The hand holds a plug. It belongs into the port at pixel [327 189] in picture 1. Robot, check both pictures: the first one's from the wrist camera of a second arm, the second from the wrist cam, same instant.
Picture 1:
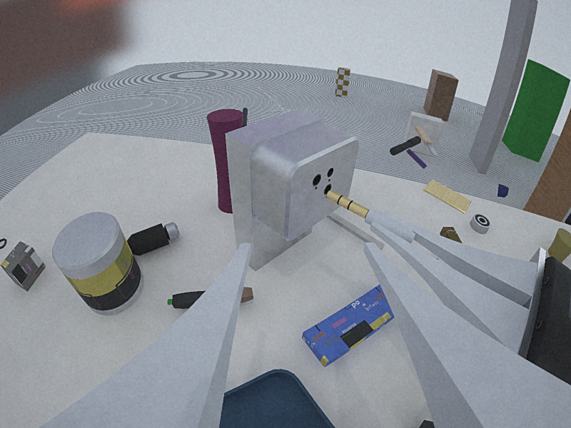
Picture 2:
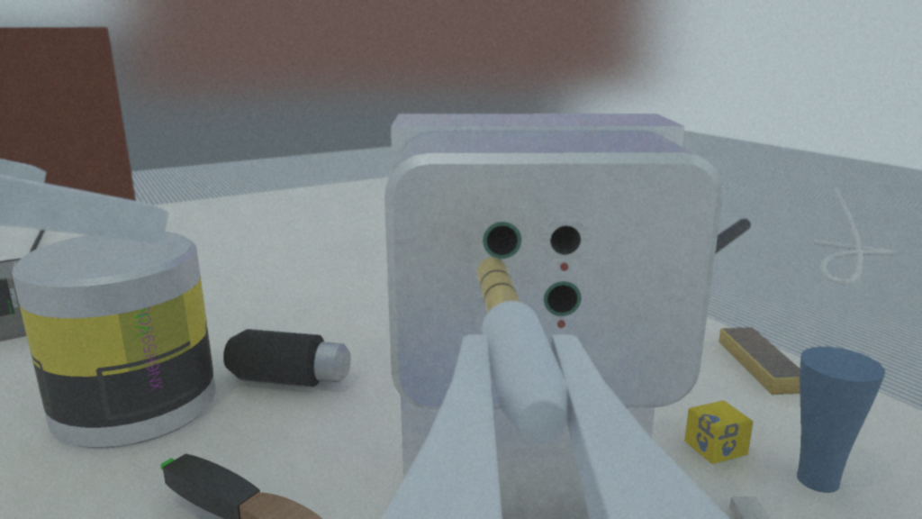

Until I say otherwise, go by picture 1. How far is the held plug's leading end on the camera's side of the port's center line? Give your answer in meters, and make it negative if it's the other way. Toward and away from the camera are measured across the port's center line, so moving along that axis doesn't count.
0.0210

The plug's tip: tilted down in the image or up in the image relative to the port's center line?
Down

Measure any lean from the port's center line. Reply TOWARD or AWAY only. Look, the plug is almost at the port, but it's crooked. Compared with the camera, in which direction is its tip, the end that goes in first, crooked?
TOWARD

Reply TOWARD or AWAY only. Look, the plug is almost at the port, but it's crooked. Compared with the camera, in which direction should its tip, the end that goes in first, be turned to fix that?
AWAY
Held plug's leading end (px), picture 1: (328, 193)
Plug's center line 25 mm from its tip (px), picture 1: (361, 211)
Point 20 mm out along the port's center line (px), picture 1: (350, 202)
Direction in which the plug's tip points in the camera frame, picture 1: [-0.74, -0.45, 0.50]
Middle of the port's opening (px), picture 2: (562, 298)
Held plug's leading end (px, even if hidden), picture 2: (491, 270)
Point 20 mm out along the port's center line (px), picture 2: (577, 335)
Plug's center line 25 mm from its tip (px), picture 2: (506, 316)
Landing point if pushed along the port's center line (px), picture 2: (488, 251)
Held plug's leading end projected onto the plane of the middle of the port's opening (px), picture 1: (313, 184)

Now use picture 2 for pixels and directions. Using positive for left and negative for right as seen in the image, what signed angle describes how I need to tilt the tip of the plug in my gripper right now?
-3°

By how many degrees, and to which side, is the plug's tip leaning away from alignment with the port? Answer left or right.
3 degrees, left
